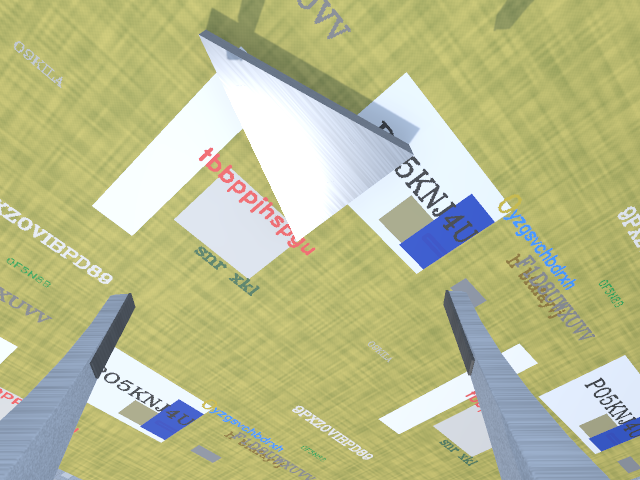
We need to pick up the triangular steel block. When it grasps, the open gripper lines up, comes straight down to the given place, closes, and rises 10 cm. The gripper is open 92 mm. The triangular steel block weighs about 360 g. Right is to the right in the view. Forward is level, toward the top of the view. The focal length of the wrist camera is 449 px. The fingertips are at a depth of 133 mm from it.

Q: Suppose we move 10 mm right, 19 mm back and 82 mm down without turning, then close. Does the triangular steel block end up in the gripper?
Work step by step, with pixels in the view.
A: Open fingertips: (224, 217) and (419, 215)
Their height above the table: 19 mm
Way in: clear.
Between the pads: nothing. They close 6 mm short of it.
Answer: No
